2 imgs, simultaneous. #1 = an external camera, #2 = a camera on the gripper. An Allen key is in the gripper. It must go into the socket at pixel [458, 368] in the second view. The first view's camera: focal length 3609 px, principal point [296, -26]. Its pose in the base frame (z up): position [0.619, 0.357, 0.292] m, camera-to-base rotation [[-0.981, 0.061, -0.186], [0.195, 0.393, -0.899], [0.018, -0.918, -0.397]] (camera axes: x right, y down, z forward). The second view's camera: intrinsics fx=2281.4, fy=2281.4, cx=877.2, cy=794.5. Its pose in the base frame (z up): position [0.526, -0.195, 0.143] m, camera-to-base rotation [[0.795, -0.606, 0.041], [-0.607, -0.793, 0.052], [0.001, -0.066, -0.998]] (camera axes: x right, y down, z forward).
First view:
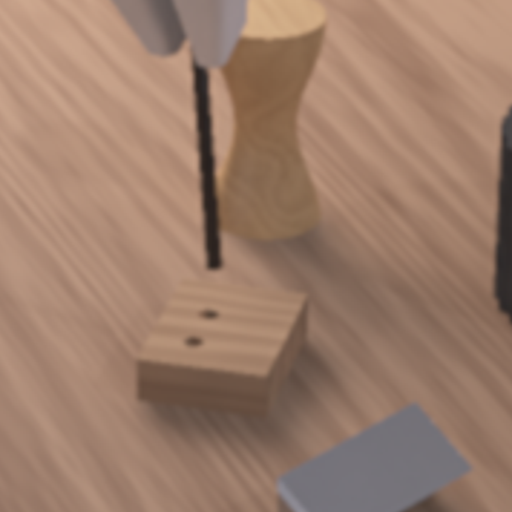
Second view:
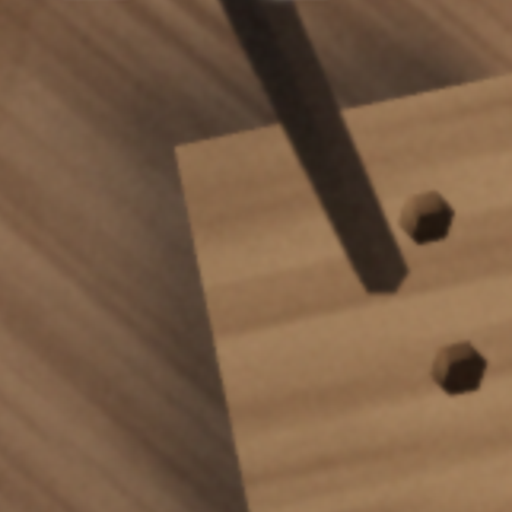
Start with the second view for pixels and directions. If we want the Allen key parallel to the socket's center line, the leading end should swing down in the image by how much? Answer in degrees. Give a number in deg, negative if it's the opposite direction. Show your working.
Leading end at [382, 272]
30 mm back along its center line: [268, 28]
If it were straight, that would be at [229, 63]
The difference has a component of 35.5 px up in the image
At about 23.01 px/mm, that's 35.5 / 23.01 = 1.5 mm
Its upper end leans asin(1.5 / 30) = 3° that way, so its leading end points down in the image
Answer: -3
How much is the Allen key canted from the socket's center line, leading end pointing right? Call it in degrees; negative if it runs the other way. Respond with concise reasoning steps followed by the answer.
Leading end at [382, 272]
30 mm back along its center line: [268, 28]
If it were straight, that would be at [229, 63]
The difference has a component of 38.4 px right
At about 23.57 px/mm, that's 38.4 / 23.57 = 1.6 mm
Its upper end leans asin(1.6 / 30) = 3° that way, so its leading end points left
Answer: -3
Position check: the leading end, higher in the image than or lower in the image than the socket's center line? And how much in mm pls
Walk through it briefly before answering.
Leading end at [382, 272], socket at [458, 368]
Gap along the axis ≈ 10.5 mm
Pushed straight in, it lands at [419, 323]
Its miss has a component of 45.1 px up in the image
Scale that way ≈ 16.4 px/mm
Offset = 45.1 / 16.4 = 2.8 mm
Answer: 2.8 mm higher
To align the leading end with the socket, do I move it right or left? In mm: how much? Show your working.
Leading end at [382, 272], socket at [458, 368]
Gap along the axis ≈ 10.5 mm
Pushed straight in, it lands at [419, 323]
Its miss has a component of 39.4 px left
Scale that way ≈ 16.65 px/mm
Offset = 39.4 / 16.65 = 2.4 mm
Answer: 2.4 mm right
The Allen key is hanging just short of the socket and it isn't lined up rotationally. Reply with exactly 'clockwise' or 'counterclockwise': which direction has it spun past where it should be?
clockwise
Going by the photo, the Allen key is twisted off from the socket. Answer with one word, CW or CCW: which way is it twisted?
CW
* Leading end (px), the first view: [214, 267]
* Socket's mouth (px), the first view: [208, 314]
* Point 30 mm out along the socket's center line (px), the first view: [210, 148]
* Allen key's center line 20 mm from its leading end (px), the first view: [206, 157]
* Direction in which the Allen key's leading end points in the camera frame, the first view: [0.05, 0.91, 0.42]
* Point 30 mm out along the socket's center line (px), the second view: [341, 207]
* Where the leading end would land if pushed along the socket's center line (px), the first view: [213, 324]
